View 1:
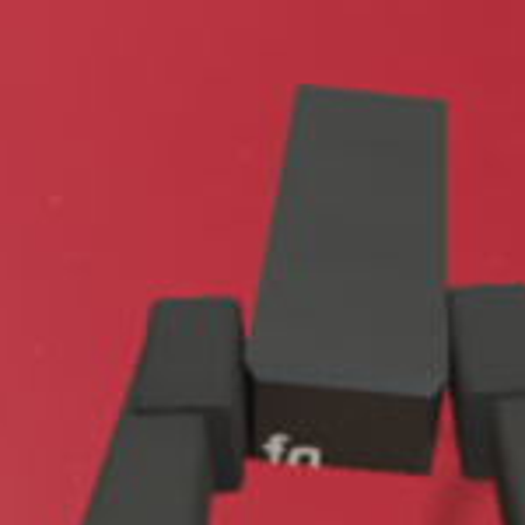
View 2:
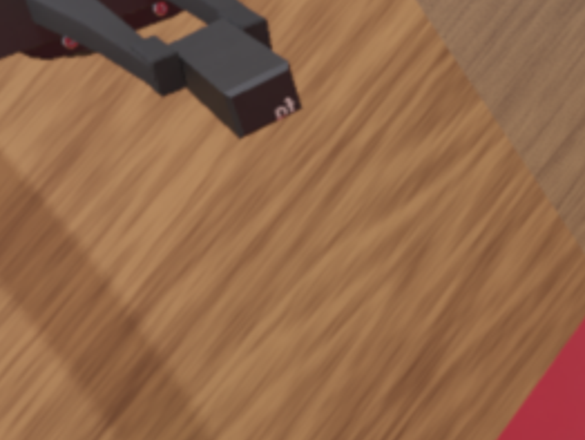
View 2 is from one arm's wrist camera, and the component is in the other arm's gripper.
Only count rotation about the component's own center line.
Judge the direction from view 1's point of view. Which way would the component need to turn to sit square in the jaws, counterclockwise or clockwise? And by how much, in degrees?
Counterclockwise, 6.4 deg
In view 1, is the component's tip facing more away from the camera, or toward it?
Away
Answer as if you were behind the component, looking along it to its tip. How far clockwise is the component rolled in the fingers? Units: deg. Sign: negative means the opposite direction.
+6.4
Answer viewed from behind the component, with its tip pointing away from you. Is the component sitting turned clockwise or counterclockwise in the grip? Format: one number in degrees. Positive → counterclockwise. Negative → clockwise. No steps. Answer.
-6.4
